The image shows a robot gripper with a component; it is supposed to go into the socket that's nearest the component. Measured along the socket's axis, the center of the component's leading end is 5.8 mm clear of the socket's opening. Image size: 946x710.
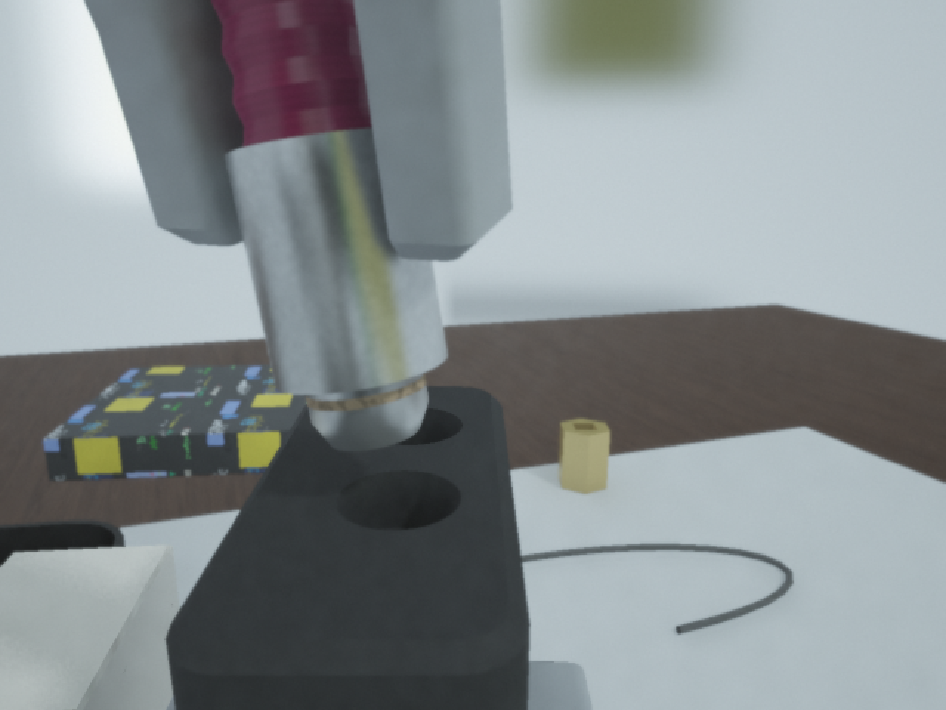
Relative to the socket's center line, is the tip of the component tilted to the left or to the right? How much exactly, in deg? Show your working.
Tip at (375, 434)
30 mm back along its center line: (311, 100)
If it were straight, that would be at (361, 94)
The difference has a component of 51.7 px to the left
At about 12.19 px/mm, that's 51.7 / 12.19 = 4.2 mm
Its rear end leans asin(4.2 / 30) = 8° that way, so its tip points to the right
Answer: Right, 8°
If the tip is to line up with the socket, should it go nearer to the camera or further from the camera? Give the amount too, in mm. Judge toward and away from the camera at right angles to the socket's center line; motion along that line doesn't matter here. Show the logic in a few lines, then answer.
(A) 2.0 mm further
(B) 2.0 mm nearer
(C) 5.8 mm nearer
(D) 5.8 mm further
Tip at (375, 434), socket at (398, 497)
Gap along the axis ≈ 5.8 mm
Pushed straight in, it lands at (377, 489)
Its miss has a component of 9.6 px further from the camera
Scale that way ≈ 4.88 px/mm
Offset = 9.6 / 4.88 = 2.0 mm
Answer: B
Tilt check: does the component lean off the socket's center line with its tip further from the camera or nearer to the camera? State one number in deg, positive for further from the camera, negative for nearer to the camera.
-5
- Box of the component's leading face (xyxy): [330, 418, 420, 451]
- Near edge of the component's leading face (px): (374, 449)
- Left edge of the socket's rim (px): (335, 501)
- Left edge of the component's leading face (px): (330, 442)
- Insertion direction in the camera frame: [0.00, 0.96, 0.30]
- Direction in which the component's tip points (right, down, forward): [0.15, 0.96, 0.23]
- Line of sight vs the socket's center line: 62°
